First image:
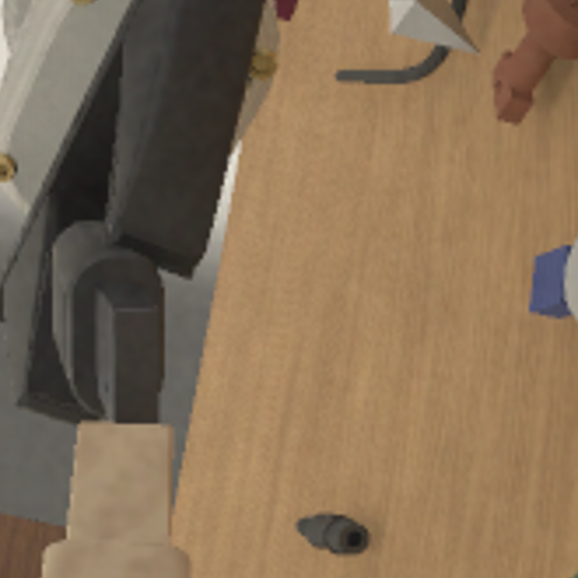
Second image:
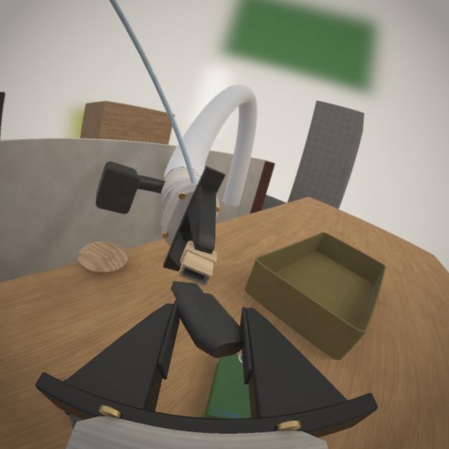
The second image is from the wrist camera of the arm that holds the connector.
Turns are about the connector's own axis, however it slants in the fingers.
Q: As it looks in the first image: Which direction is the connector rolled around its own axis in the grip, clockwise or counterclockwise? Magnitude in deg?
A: 22 degrees counterclockwise

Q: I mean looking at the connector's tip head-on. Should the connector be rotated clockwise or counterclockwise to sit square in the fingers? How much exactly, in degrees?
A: 22 degrees clockwise

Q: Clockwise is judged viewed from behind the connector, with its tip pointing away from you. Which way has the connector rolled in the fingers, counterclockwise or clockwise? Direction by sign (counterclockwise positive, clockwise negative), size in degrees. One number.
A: -22

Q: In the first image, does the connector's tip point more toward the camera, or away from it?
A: toward
